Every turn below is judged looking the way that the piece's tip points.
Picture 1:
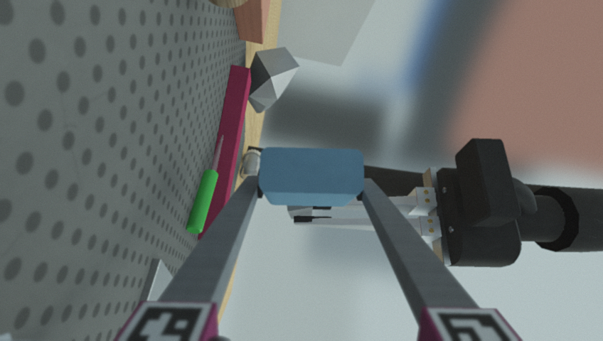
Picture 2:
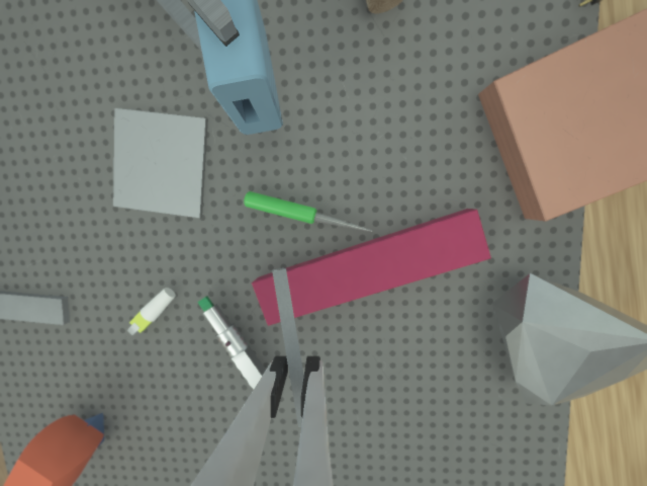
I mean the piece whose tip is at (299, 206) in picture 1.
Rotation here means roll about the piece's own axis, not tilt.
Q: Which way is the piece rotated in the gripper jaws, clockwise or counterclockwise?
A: clockwise

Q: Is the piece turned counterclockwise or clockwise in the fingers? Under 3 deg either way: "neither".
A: clockwise
